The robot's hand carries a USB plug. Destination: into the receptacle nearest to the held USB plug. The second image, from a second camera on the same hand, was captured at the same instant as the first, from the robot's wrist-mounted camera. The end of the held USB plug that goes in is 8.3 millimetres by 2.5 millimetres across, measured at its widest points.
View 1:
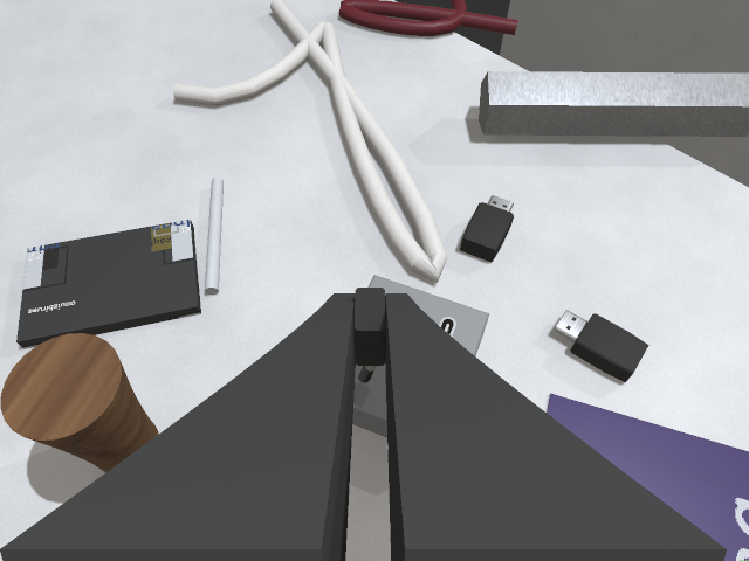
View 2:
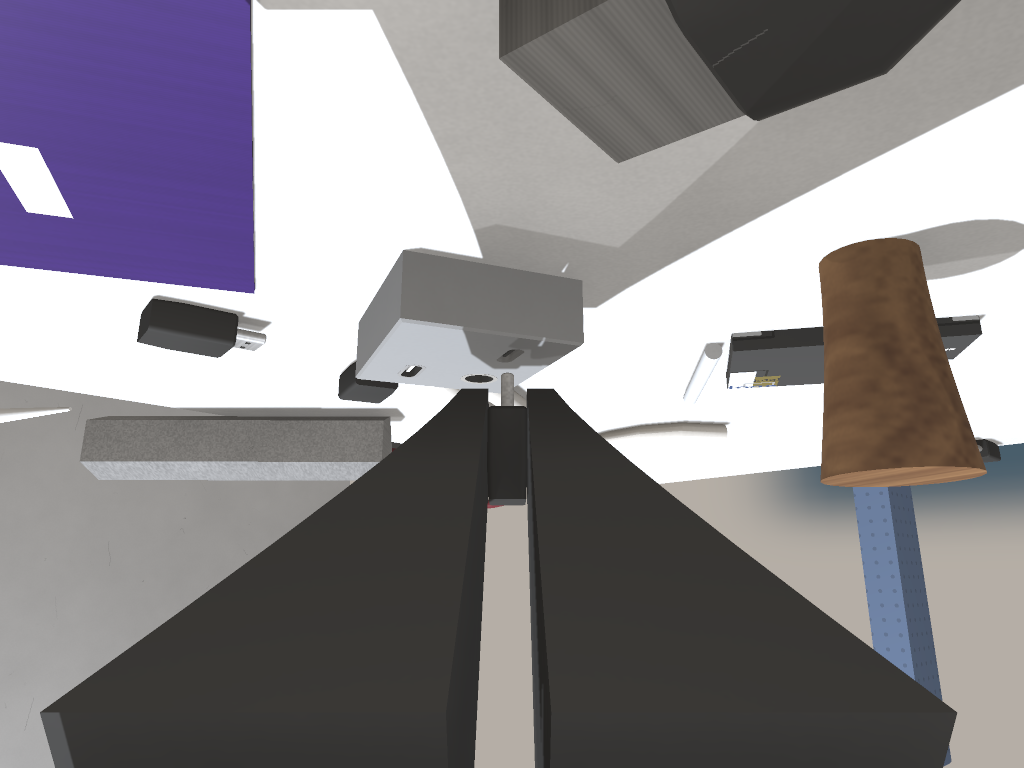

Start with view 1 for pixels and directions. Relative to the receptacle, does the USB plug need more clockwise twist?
Yes.
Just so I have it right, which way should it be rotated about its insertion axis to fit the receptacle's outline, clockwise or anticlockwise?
Clockwise
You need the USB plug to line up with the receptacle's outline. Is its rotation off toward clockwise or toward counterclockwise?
It's off toward counterclockwise.
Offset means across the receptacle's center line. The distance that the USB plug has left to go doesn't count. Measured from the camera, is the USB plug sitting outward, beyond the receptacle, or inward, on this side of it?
Outward
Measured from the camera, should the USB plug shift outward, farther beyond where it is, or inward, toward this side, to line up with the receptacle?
Inward
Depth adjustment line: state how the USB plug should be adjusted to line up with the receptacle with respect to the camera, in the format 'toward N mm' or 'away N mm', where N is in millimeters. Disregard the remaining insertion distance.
toward 1 mm
